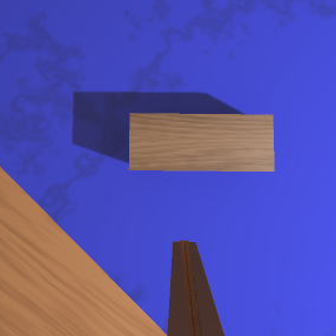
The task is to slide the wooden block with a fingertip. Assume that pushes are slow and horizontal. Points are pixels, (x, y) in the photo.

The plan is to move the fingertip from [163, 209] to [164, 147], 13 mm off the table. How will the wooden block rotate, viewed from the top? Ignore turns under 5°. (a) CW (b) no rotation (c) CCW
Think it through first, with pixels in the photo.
In the photo, it goes mostly up.
The center of mass is at [197, 141].
The push's line passes left of the center of mass.
Pushing up, left of the center of mass, turns it clockwise.
Answer: a
